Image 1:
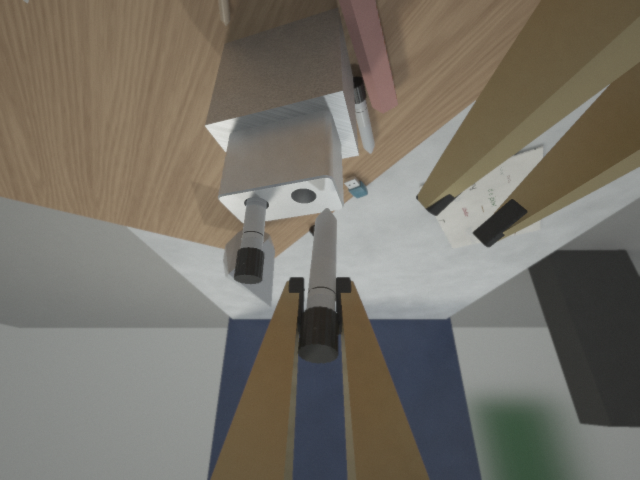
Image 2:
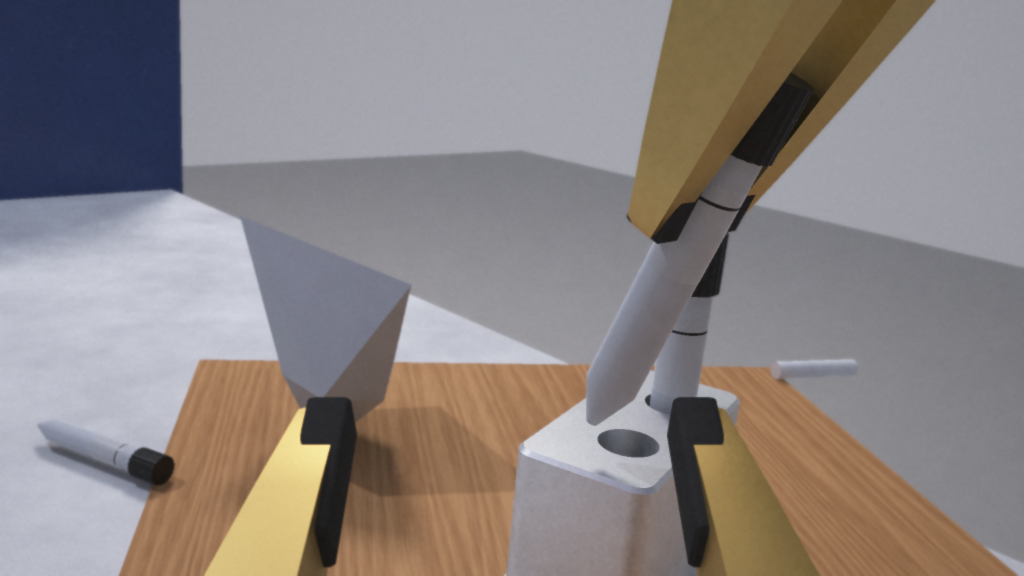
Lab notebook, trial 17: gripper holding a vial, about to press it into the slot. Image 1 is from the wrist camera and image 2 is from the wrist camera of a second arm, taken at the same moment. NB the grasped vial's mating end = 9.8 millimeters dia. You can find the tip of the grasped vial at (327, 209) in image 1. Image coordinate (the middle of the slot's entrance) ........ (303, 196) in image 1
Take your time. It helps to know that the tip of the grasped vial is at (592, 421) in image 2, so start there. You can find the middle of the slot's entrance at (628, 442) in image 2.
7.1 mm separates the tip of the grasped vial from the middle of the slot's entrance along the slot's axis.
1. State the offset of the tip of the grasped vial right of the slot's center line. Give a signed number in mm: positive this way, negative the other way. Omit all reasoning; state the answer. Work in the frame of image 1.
+11.0
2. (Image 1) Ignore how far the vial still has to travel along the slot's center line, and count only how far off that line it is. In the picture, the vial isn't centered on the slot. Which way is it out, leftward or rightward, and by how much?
Rightward, 11.0 mm
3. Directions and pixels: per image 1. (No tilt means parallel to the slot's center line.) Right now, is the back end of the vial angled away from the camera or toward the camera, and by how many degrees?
Toward the camera, 20 degrees
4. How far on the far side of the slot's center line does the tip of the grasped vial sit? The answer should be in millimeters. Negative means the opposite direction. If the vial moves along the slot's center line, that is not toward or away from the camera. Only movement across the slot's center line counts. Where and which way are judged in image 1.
+0.7
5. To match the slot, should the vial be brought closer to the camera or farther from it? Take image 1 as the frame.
Closer
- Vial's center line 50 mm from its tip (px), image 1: (321, 298)
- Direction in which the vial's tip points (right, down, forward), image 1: [0.05, -0.68, 0.73]
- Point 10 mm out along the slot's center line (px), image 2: (634, 395)
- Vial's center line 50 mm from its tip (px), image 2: (714, 189)
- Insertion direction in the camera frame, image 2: [-0.09, 0.95, 0.29]
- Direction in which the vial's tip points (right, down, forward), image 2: [-0.35, 0.81, 0.46]
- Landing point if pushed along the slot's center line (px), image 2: (587, 455)
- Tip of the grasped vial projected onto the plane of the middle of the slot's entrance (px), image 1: (326, 197)
